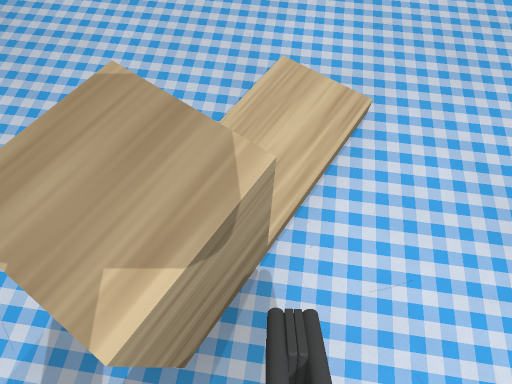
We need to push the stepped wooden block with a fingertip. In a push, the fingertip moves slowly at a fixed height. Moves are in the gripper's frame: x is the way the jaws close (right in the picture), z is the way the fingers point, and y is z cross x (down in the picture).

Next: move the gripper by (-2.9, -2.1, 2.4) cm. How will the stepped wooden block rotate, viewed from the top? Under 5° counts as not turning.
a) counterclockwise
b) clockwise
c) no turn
c

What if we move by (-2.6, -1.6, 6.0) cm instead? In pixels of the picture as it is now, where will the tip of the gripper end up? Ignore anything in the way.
(222, 197)

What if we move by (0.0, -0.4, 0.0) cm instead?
(291, 322)
